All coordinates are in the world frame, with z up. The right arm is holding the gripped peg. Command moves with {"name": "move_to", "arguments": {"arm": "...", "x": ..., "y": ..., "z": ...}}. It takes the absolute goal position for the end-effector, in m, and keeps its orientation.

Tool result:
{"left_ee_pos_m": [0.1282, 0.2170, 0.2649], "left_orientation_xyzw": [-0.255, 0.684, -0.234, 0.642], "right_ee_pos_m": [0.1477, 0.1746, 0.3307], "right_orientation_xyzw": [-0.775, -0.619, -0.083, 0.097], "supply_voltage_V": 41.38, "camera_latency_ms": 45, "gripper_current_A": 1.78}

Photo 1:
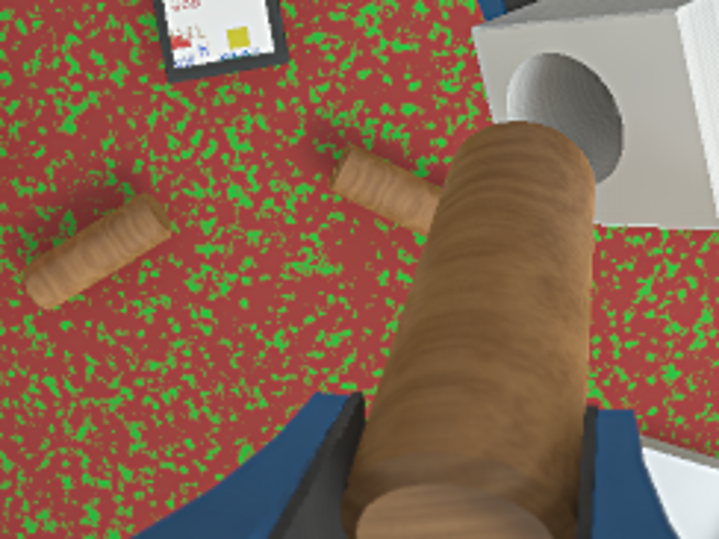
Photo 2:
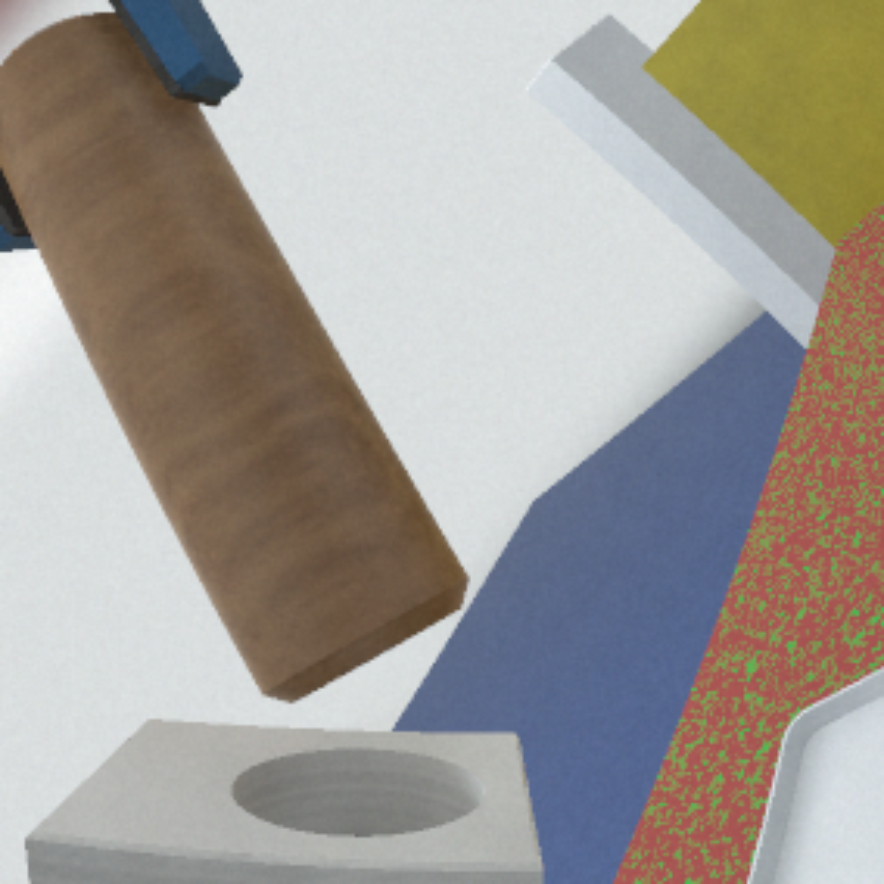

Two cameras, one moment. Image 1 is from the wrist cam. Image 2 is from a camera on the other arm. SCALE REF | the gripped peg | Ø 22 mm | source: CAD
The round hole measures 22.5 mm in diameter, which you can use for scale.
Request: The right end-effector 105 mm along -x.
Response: {"name": "move_to", "arguments": {"arm": "right", "x": 0.0427, "y": 0.1746, "z": 0.3307}}
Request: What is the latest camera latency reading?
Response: 45 ms
